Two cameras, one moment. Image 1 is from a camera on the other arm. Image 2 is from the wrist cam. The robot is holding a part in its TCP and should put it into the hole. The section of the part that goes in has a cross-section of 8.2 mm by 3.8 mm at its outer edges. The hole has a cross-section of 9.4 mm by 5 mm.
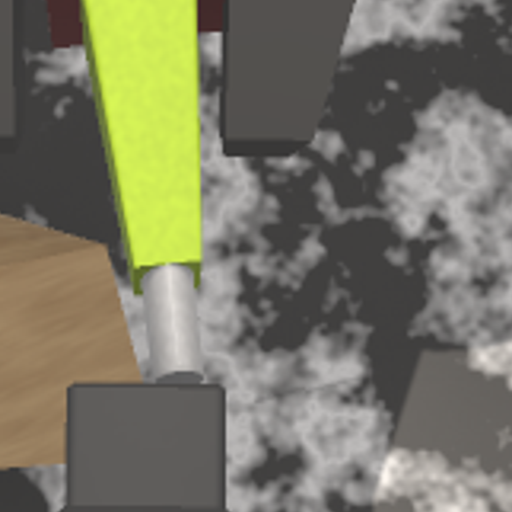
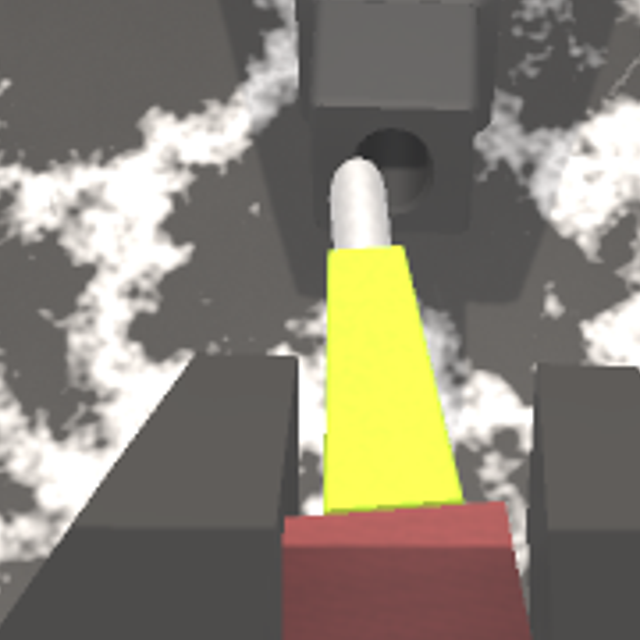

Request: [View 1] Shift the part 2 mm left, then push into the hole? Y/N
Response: No. Swing the part's tail end 7° right, pivoting on its tip. Then make that move, and guide it straight in.
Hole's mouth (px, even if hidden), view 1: (146, 405)
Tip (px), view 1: (178, 382)
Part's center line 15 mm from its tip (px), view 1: (156, 179)
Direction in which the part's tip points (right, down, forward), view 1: [0.11, 0.99, -0.06]
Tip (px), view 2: (357, 193)
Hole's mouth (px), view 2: (392, 172)
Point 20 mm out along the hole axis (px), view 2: (382, 429)
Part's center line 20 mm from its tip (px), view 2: (382, 447)
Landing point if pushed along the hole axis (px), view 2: (358, 171)
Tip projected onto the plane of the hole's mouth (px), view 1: (178, 406)

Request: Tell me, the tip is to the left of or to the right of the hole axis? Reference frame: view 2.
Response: Left

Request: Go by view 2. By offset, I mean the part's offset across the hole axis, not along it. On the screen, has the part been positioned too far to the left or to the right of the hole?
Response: It has been positioned too far to the left.
